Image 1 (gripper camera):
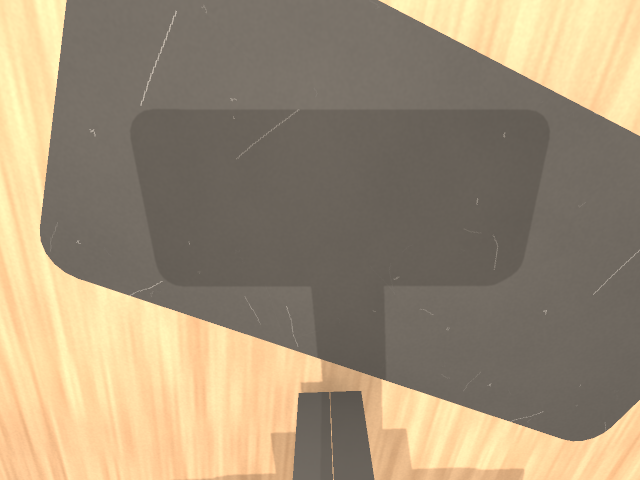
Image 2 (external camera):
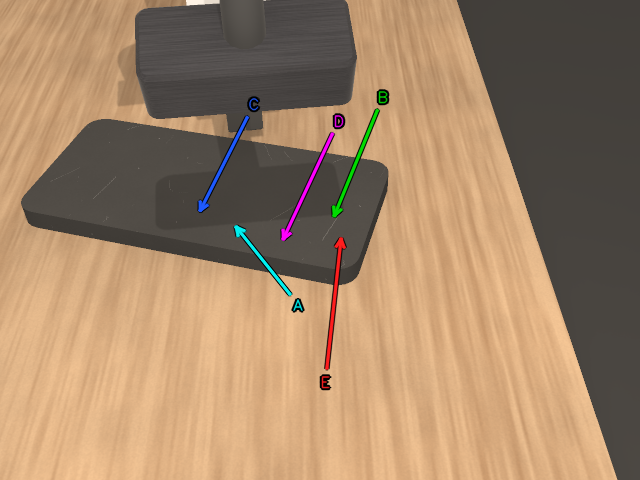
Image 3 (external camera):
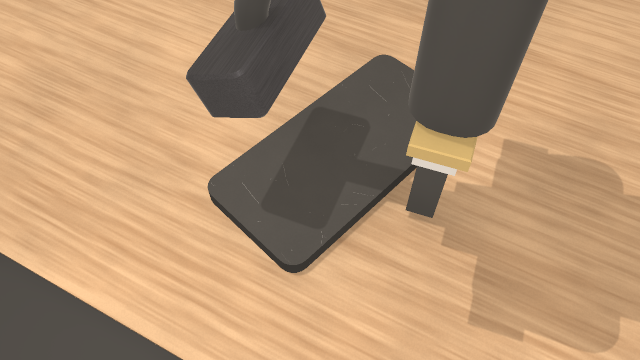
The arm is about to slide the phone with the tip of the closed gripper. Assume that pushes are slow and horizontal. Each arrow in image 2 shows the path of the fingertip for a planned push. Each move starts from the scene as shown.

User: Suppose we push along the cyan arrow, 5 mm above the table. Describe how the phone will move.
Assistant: It slides, and turns counterclockwise by about 15° (seen from above).

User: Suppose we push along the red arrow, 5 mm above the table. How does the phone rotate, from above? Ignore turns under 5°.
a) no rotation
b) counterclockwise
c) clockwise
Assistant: b
